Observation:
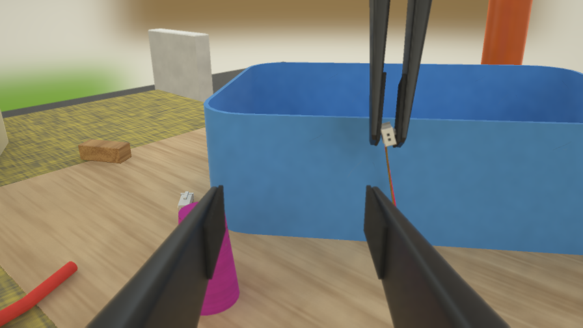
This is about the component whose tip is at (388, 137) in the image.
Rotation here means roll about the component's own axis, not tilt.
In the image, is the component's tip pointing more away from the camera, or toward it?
toward

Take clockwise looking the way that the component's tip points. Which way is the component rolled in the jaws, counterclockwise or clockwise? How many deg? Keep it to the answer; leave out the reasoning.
clockwise, 20 degrees
